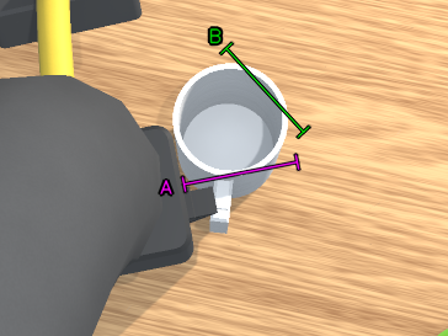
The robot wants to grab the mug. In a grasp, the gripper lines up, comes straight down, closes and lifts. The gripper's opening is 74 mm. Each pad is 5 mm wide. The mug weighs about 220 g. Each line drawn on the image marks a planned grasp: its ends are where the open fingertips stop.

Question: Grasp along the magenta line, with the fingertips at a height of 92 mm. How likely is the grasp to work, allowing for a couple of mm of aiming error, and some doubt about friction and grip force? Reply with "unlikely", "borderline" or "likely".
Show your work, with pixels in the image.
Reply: Open fingertips: (184, 184) and (297, 162)
Way in: clear.
The fingers overlap it by 10 mm from their tips.
They meet a corner or a slope.
That's too steep for friction to hold.
Answer: unlikely
